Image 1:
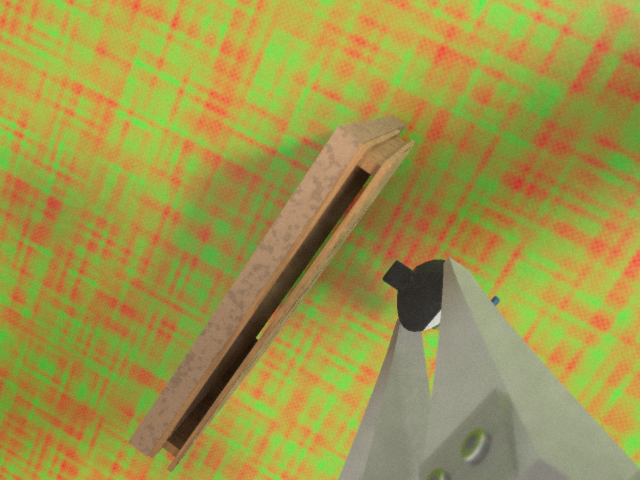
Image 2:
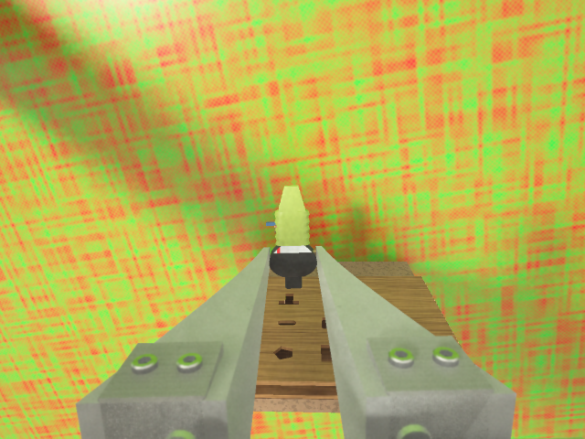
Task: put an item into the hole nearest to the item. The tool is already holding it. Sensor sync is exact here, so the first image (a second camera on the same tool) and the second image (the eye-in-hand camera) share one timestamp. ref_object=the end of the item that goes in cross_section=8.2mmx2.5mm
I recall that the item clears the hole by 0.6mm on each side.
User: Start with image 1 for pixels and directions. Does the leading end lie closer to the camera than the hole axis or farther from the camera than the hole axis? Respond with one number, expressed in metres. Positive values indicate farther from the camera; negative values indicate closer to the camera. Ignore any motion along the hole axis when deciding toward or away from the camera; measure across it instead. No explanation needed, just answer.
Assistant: 0.005

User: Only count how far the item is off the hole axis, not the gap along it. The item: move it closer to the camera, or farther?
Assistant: Closer

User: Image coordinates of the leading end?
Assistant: (389, 269)

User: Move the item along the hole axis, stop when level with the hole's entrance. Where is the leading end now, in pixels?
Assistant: (344, 237)

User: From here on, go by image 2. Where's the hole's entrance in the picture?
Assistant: (286, 322)

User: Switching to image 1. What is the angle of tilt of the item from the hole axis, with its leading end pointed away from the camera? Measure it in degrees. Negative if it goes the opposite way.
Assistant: -7

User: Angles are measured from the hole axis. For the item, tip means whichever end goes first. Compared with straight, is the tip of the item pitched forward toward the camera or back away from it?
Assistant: The tip is pitched forward toward the camera.

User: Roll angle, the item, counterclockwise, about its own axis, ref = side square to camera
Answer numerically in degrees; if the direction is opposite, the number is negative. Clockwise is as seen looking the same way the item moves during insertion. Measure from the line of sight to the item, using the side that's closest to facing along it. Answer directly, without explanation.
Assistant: 20

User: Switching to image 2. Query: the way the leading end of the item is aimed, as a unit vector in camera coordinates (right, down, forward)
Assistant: [0.02, 0.97, 0.22]

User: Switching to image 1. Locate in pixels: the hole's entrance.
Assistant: (348, 230)

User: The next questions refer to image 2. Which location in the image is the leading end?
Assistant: (293, 287)

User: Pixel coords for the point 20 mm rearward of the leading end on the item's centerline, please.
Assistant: (292, 248)

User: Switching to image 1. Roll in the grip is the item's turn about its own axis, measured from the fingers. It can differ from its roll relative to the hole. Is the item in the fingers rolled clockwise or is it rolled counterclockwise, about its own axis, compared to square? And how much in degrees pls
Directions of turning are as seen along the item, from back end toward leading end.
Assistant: 0°

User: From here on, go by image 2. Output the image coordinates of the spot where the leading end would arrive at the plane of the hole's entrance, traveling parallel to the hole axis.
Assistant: (294, 318)

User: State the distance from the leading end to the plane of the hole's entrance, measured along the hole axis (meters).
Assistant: 0.017

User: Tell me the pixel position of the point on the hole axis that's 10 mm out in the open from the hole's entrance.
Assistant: (286, 305)

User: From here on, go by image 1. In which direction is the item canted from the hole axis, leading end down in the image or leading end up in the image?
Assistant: down

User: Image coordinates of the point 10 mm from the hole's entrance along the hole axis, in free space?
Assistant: (375, 250)

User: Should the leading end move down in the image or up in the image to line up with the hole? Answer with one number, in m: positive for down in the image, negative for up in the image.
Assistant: -0.002

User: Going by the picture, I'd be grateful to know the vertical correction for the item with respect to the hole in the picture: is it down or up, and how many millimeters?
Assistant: Up, 2 mm
